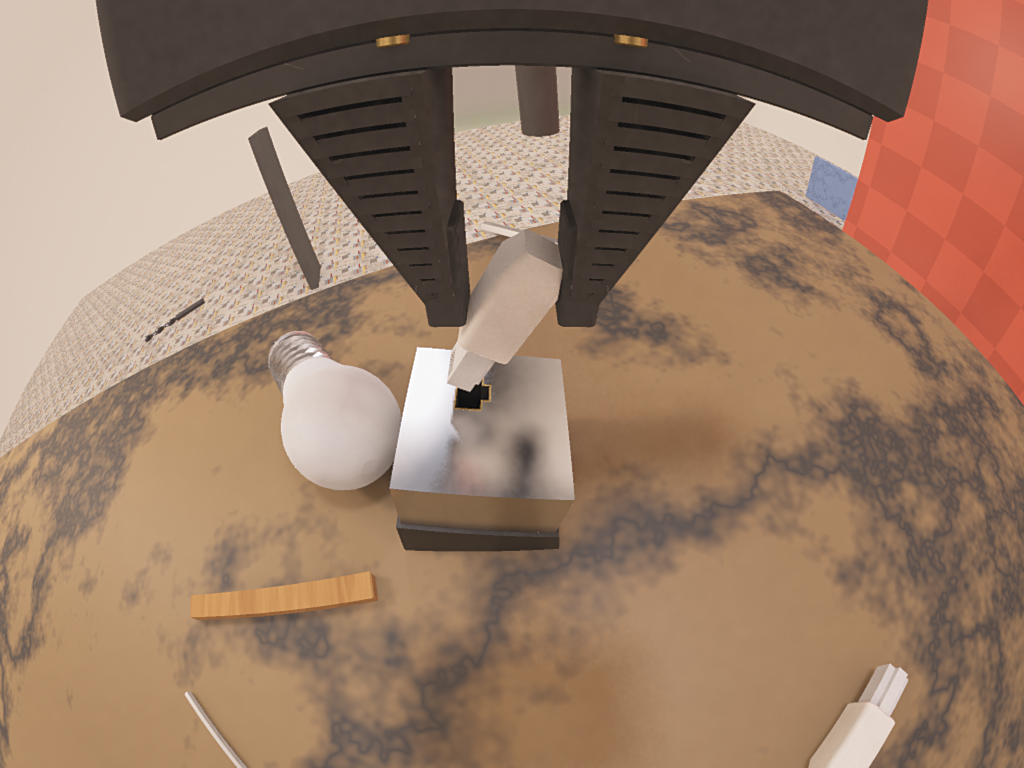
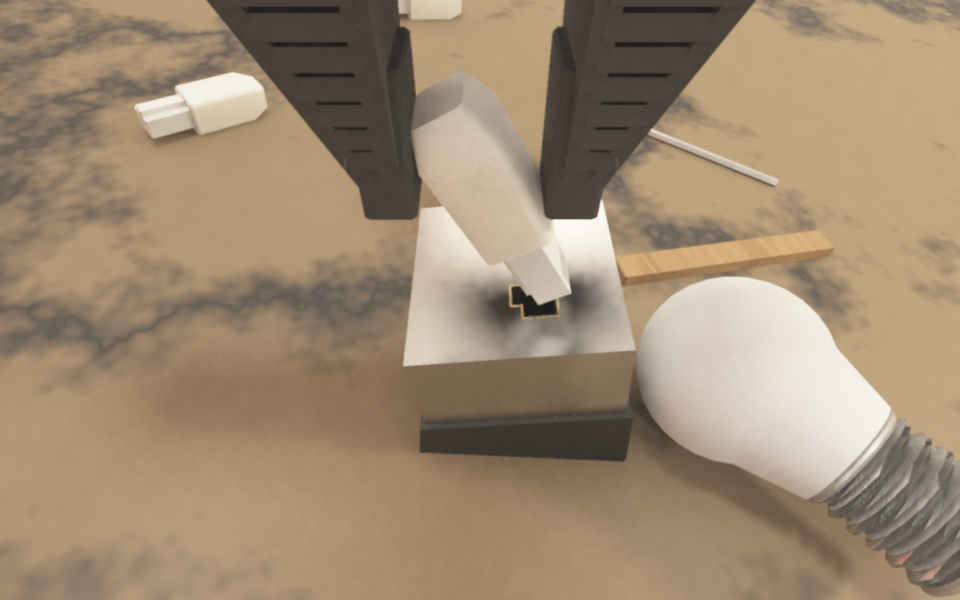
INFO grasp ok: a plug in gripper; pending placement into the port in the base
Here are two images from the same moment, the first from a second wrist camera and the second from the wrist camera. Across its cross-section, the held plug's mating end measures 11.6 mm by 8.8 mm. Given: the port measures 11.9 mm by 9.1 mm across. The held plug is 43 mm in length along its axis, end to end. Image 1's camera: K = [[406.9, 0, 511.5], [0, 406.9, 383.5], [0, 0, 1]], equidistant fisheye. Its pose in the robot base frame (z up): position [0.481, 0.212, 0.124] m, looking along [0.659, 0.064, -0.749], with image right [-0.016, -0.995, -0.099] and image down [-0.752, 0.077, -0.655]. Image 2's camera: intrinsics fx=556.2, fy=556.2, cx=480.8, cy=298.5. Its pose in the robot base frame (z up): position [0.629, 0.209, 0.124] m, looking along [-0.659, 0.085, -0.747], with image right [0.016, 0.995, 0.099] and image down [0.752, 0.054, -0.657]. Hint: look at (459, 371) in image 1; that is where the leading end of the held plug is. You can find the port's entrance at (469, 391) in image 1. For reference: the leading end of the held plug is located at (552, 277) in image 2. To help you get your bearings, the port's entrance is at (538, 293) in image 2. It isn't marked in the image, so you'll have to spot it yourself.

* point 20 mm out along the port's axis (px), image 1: (472, 338)
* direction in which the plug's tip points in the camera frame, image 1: [-0.48, 0.57, 0.66]
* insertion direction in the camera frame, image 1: [-0.12, 0.65, 0.75]
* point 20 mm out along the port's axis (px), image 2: (534, 219)
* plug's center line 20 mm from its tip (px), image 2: (506, 207)
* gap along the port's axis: 0.0062 m
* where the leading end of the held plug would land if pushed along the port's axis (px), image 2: (553, 298)
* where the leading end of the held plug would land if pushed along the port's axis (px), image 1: (459, 386)
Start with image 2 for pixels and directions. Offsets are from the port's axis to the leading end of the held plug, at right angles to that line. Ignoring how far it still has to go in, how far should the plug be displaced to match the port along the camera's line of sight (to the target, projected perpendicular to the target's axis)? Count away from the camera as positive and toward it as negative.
+1.5 mm
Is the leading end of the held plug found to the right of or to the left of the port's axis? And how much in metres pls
0.0029 m right
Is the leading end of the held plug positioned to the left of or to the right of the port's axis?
right
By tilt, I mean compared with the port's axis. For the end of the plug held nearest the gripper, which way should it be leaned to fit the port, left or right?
right
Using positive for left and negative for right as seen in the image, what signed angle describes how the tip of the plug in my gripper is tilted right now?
-22°
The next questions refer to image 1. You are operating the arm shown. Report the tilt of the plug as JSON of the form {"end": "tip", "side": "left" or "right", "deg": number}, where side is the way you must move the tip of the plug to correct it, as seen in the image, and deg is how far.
{"end": "tip", "side": "right", "deg": 22}
